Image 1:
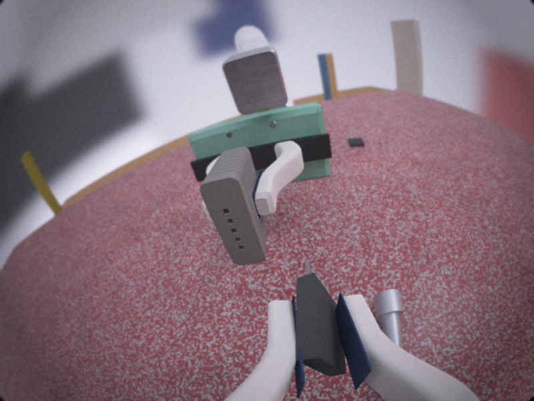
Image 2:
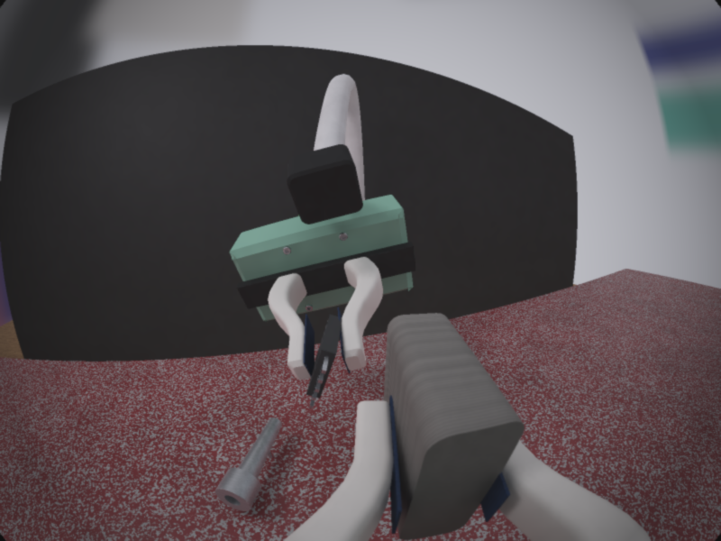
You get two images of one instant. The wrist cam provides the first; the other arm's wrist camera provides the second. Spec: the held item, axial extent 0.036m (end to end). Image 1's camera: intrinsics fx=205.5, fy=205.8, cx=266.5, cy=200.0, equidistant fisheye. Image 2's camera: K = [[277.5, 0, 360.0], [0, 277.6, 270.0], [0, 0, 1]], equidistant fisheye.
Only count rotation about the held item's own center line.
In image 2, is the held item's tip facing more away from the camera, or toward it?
Toward

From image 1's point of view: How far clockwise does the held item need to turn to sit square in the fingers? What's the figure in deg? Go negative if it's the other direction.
+31

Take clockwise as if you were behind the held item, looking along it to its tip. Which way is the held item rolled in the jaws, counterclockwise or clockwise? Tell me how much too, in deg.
Counterclockwise, 31 degrees
